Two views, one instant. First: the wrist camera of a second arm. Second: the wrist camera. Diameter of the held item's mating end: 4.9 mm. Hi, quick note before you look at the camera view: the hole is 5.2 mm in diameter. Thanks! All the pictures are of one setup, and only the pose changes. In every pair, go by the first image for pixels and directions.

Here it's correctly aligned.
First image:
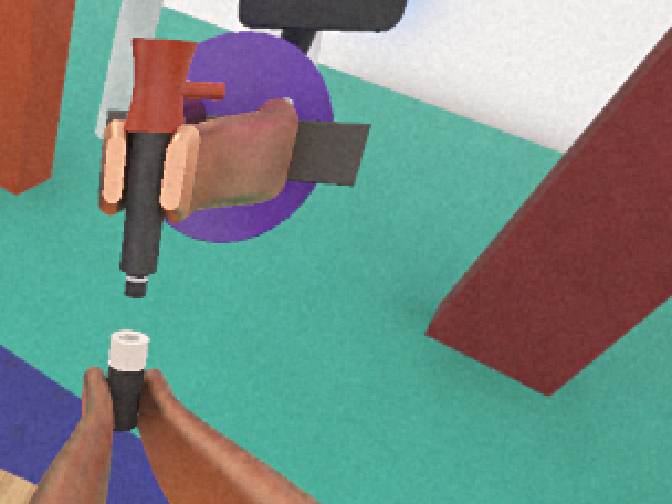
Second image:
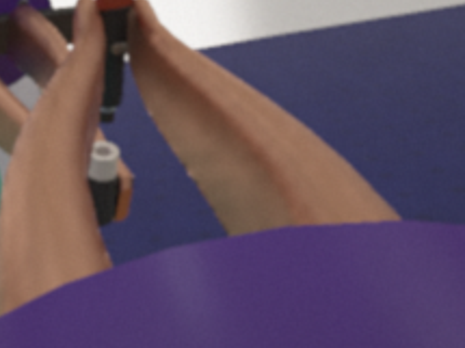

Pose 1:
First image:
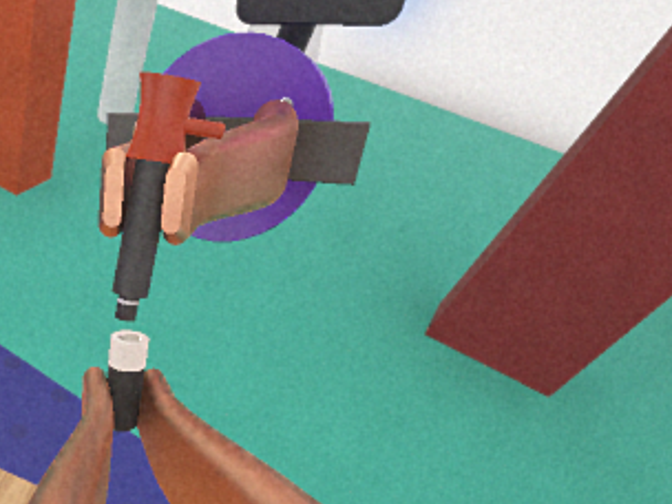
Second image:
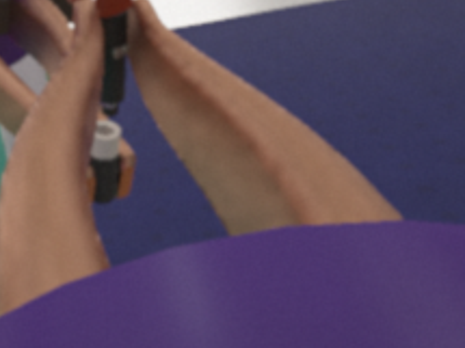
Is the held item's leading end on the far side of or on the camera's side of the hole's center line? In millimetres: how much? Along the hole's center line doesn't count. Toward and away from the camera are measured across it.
Camera's side, 1 mm

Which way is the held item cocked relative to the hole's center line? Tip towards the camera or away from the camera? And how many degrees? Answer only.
Towards, 6°

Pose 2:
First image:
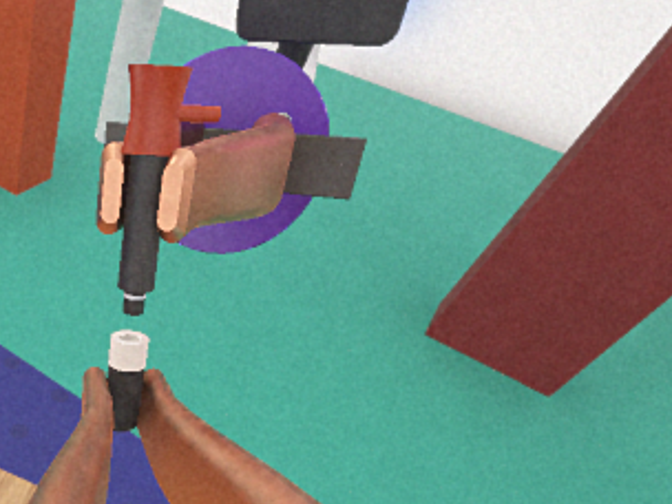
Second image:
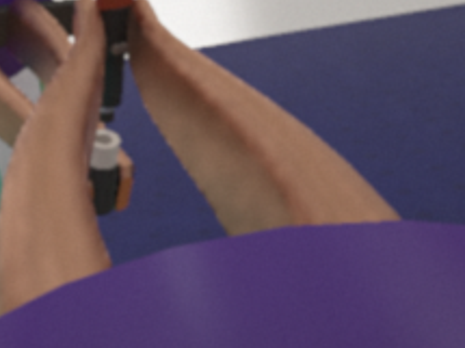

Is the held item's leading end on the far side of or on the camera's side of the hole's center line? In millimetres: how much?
0 mm

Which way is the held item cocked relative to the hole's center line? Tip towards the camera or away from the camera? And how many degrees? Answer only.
0°

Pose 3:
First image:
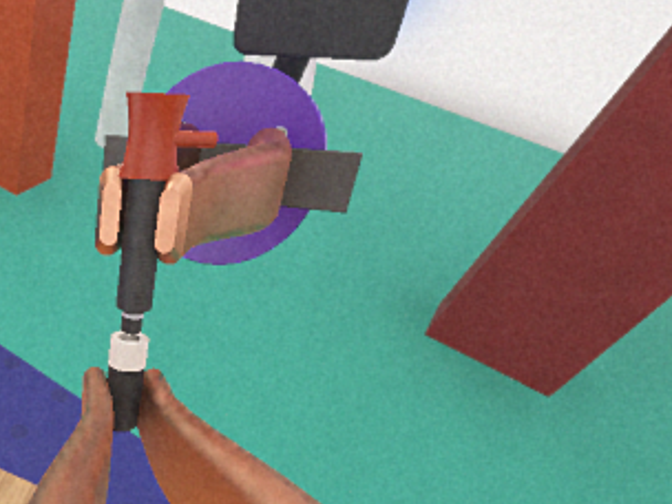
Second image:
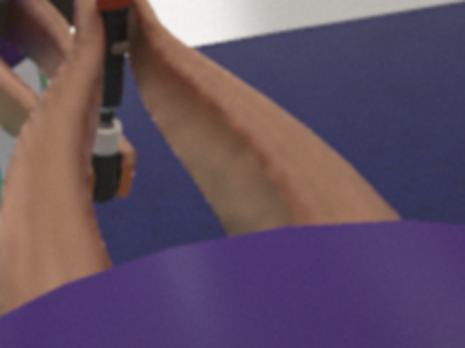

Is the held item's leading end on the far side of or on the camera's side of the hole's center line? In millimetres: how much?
0 mm

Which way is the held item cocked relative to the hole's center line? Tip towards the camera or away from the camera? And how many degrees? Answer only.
0°
